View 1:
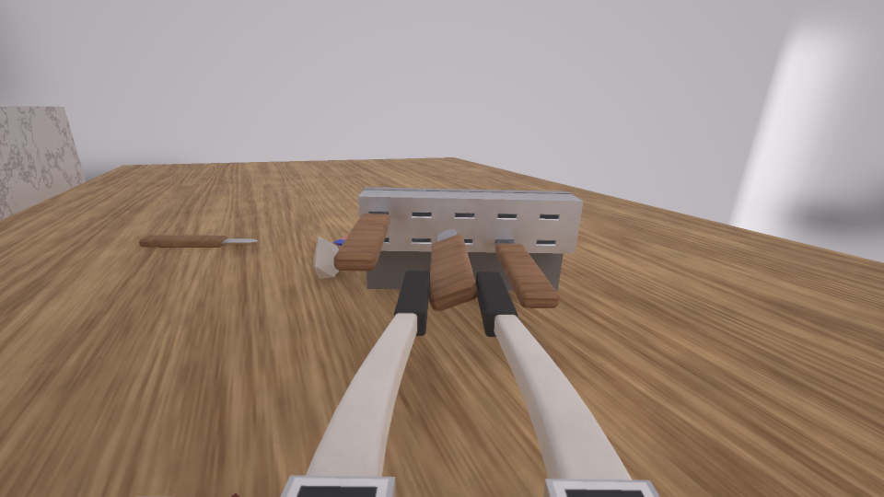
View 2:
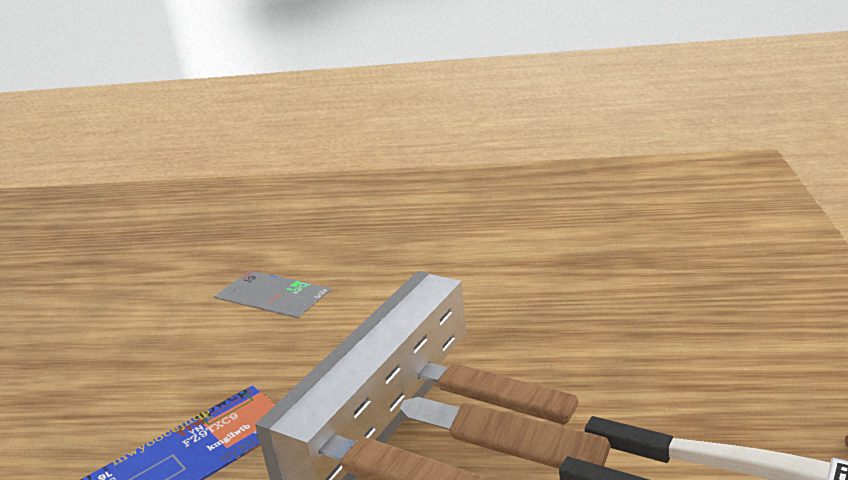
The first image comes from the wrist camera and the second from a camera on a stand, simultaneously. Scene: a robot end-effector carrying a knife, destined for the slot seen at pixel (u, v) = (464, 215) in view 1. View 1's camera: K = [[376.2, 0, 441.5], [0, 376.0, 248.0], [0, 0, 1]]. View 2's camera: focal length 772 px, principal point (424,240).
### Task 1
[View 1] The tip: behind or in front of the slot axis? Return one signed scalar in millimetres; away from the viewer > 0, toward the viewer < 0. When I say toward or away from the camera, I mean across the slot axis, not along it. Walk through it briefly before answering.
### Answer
View 1: tip at (446,231), slot at (464,215)
View 2: tip at (402,404), slot at (393,373)
Let g be the gap along the axis, d the offset away from view 1's camera, and s the offset to the right in view 1
s ≈ -15.3 mm
In view 1 it looks 5.7 mm out along the axis: 0.27 g + 0.96 d + 0.1 s = 5.7
In view 2 it looks 9.4 mm out along the axis: 0.87 g + 0.42 d + 0.25 s = 9.4
Solving: g = 13.4 mm, d = 3.8 mm
Final answer: 3.8
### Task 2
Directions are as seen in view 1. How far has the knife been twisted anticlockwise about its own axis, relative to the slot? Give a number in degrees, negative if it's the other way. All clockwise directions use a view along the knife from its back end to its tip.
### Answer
22
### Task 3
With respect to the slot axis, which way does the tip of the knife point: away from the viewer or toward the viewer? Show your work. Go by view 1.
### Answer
If it were straight, the knife would be seen about 17° from end-on
It's seen about 14° from end-on
Its back end leans 17 - 14 = 3° toward the viewer, so its tip points away from the viewer
Final answer: away
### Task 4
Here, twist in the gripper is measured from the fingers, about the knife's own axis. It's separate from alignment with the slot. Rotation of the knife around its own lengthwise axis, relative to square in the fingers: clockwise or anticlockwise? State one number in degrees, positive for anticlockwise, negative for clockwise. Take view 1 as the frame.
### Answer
21
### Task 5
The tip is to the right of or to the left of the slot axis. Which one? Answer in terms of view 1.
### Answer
left
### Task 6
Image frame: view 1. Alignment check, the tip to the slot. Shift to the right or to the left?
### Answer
right
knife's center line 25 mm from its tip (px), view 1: (447,240)
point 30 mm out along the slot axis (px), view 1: (469,227)
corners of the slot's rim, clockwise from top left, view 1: (455,213), (474,213), (474,217), (455,217)
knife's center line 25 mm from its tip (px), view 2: (440,415)
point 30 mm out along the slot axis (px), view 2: (439,386)
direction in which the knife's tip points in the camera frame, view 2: [-0.84, -0.11, 0.54]
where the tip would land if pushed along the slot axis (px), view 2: (382,398)
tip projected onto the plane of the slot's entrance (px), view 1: (445,225)
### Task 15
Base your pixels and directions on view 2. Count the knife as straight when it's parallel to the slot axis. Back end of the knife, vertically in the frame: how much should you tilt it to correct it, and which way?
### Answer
2°, down
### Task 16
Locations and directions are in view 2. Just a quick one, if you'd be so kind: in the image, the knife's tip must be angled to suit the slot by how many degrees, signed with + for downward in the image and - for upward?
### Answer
-2°
